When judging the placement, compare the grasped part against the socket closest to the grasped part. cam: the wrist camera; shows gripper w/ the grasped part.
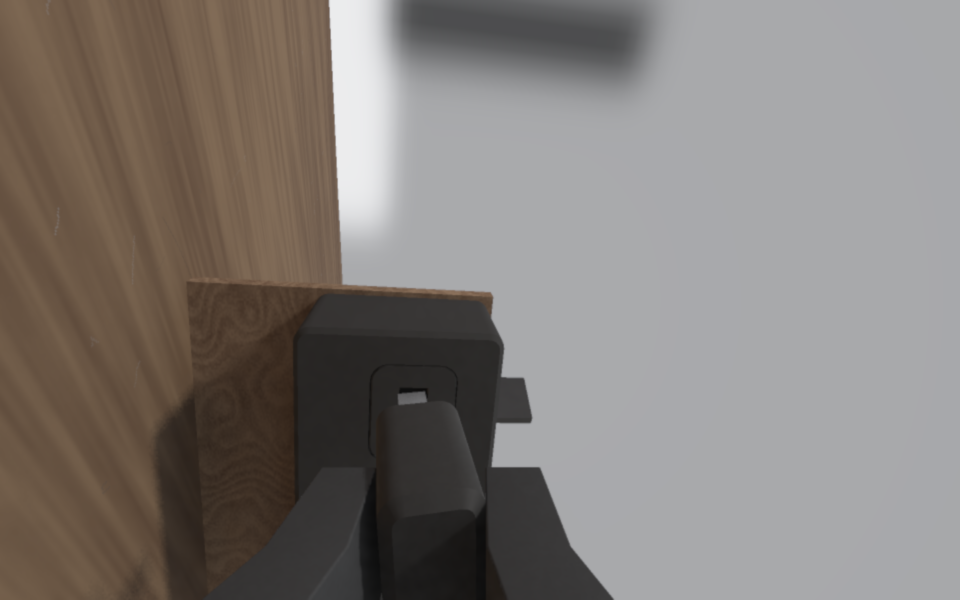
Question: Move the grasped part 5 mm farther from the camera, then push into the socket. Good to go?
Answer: No. Tilt the grasped part's tail end 4° left, pivoting on its tip. Roll it 5° clockwise, as seen from its tail end. Then make that move, and guide it straight in.

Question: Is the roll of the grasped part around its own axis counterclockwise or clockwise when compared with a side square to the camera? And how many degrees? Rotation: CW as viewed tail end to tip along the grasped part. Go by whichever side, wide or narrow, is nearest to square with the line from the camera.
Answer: 5° clockwise
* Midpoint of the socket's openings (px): [412, 414]
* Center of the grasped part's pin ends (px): [412, 418]
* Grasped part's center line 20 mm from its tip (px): [419, 469]
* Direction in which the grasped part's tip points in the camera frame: [-0.20, -0.29, 0.94]
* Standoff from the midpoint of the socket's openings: 12 mm
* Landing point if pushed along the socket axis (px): [412, 395]
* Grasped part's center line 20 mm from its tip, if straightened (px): [412, 468]
